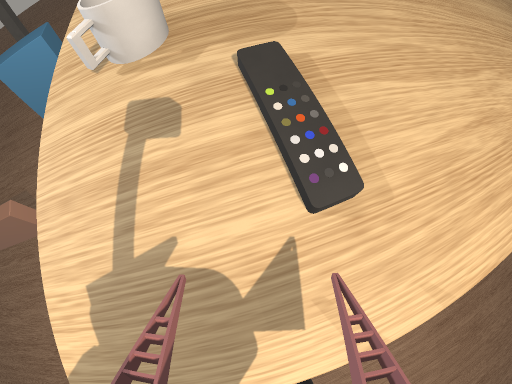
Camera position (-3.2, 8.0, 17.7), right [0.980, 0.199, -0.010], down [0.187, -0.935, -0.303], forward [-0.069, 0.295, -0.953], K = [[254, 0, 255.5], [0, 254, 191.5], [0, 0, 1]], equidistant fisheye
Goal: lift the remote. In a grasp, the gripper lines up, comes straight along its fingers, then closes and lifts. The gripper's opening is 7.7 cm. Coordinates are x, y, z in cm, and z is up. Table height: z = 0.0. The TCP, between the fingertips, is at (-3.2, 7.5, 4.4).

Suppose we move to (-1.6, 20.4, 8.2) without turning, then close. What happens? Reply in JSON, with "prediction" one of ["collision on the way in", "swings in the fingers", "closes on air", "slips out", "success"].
{"prediction": "closes on air"}

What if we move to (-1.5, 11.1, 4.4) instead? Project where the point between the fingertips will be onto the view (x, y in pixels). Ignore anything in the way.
(302, 218)

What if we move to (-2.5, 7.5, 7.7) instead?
(276, 284)

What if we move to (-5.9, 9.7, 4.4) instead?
(215, 227)

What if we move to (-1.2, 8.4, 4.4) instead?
(298, 268)

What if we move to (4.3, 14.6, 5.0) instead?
(403, 176)

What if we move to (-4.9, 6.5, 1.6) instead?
(227, 287)
